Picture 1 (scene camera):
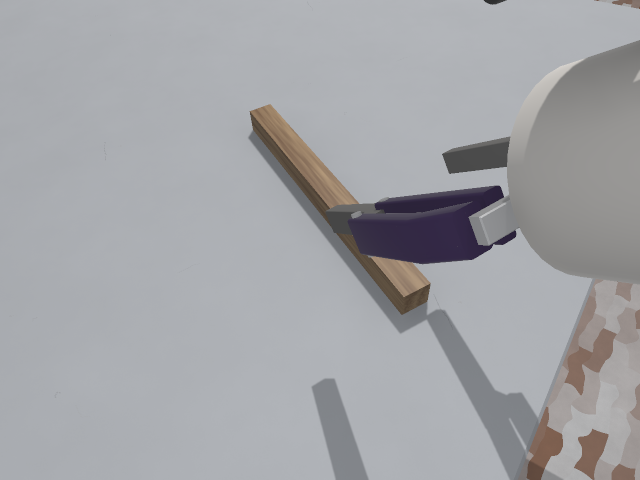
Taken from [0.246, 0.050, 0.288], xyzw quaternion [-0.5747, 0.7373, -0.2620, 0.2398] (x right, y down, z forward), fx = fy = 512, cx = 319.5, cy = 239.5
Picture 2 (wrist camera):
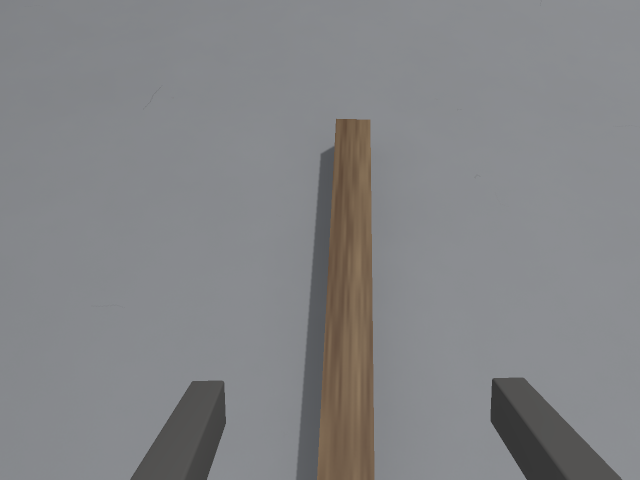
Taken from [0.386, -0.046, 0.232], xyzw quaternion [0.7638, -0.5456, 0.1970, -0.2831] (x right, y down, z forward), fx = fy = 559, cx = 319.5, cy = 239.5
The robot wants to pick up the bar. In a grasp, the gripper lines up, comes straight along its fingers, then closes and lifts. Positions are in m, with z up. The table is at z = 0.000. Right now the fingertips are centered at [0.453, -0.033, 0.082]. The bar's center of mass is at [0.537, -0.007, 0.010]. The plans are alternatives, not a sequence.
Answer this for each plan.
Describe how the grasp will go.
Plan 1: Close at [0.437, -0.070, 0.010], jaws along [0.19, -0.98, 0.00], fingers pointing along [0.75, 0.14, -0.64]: A finger hits the bar on the way in.
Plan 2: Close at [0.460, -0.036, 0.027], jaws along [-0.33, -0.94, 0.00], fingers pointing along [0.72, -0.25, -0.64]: The fingers miss it, and close on air.
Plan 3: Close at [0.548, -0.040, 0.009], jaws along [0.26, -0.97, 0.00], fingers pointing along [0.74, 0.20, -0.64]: A finger hits the bar on the way in.
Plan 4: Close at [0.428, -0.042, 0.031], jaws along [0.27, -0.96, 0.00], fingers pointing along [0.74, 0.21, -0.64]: The fingers miss it, and close on air.
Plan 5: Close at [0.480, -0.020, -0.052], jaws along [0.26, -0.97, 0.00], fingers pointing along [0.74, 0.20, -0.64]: A finger hits the table on the way in.
